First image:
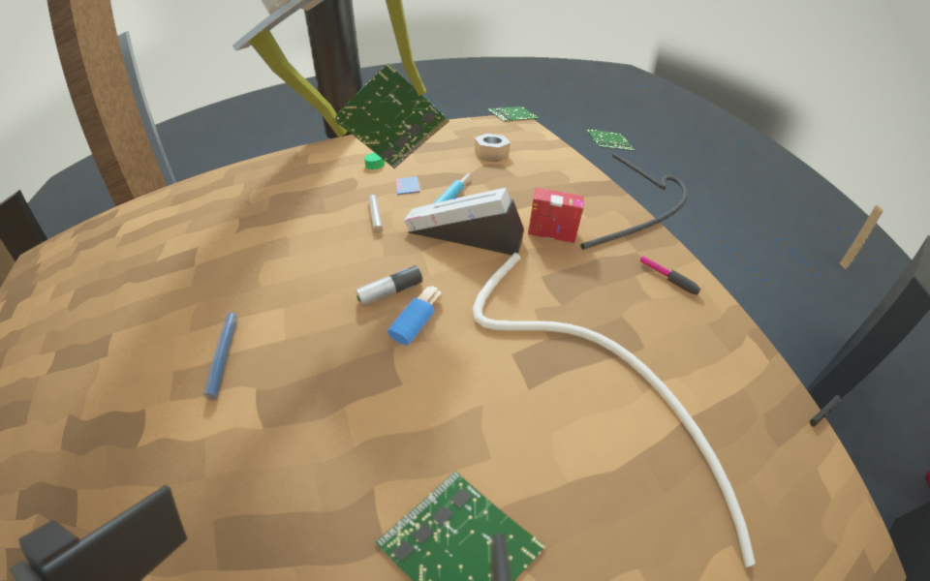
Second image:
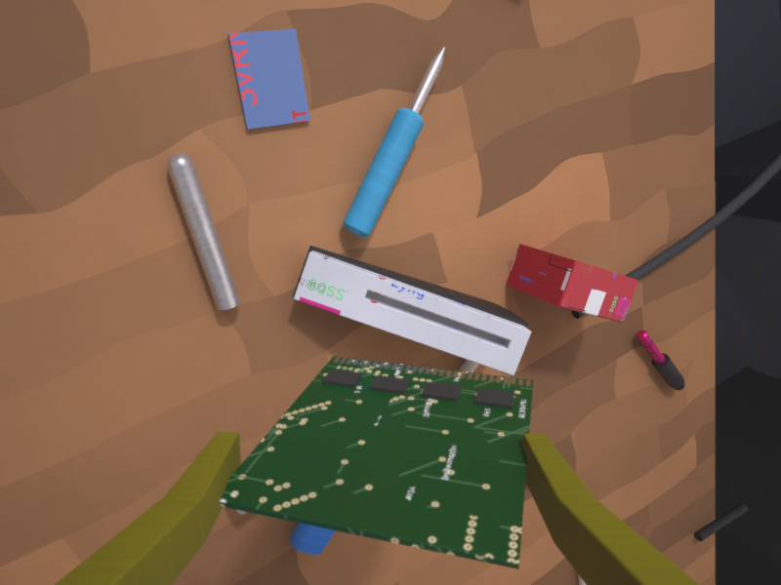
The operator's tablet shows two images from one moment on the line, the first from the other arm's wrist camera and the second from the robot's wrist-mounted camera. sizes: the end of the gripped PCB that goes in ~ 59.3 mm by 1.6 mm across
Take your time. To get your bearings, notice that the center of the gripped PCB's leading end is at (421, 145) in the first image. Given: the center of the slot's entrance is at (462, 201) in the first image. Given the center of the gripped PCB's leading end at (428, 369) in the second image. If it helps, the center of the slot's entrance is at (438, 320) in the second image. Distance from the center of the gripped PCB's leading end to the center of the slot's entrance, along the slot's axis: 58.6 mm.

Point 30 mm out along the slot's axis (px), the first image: (448, 170)
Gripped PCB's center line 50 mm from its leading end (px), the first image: (373, 103)
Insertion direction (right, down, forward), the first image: [0.38, 0.72, 0.57]
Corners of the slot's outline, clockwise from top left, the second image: (367, 290), (510, 341), (507, 348), (364, 298)
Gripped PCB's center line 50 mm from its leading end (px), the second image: (377, 480)
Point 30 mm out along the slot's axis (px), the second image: (449, 337)
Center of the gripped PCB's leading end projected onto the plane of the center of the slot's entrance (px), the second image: (412, 327)
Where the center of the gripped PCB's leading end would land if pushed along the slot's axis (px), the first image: (451, 206)
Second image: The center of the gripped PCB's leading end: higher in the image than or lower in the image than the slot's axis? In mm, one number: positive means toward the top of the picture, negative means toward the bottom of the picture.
-3.1
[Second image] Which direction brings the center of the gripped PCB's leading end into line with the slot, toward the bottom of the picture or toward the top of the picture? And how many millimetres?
Up, 3.1 mm
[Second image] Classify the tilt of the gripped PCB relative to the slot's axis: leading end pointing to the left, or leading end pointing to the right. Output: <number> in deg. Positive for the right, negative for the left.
+18
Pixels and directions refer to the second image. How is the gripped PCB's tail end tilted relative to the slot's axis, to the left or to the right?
Left
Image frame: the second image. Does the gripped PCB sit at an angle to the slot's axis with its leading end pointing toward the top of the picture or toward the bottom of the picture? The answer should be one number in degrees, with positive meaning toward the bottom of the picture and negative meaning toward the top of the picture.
-11
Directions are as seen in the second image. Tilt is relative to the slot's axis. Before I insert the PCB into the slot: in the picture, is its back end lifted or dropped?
Dropped
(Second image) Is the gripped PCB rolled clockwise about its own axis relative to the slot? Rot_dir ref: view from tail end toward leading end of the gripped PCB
No
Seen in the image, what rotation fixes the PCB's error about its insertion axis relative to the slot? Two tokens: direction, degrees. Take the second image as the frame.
clockwise 19
